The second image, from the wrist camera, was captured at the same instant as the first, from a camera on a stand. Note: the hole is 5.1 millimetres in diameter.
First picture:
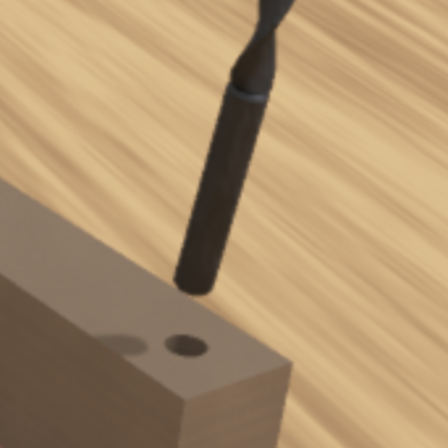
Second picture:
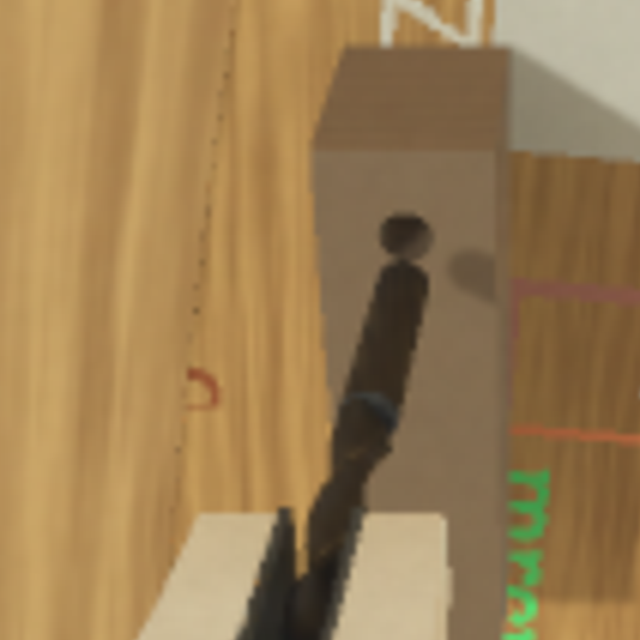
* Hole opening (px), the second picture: [406, 237]
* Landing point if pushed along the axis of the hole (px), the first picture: [182, 347]
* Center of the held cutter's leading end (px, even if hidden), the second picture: [403, 282]
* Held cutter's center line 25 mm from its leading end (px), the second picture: [367, 421]
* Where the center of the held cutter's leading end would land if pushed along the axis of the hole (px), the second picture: [412, 237]
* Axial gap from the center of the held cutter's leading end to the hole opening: 7.7 mm
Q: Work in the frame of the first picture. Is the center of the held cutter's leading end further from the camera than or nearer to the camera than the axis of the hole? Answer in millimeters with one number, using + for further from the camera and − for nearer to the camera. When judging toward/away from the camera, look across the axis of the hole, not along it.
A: -0.4
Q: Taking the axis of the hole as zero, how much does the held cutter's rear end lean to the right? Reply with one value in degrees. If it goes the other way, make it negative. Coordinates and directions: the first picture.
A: 6
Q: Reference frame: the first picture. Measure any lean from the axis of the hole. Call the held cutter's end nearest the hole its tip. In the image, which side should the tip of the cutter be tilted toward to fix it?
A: Right
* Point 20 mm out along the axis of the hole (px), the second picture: [382, 363]
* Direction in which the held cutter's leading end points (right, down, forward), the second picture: [0.00, -0.48, 0.88]
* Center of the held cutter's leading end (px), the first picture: [192, 286]
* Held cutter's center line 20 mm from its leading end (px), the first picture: [237, 128]
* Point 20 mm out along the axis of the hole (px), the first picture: [211, 184]
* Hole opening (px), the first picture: [186, 345]
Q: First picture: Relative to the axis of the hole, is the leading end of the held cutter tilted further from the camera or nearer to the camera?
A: Further
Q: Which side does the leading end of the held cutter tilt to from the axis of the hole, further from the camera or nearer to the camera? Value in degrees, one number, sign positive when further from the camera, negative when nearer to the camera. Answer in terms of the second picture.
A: 8
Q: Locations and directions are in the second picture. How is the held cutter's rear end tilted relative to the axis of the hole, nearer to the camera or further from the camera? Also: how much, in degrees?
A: Nearer, 8°
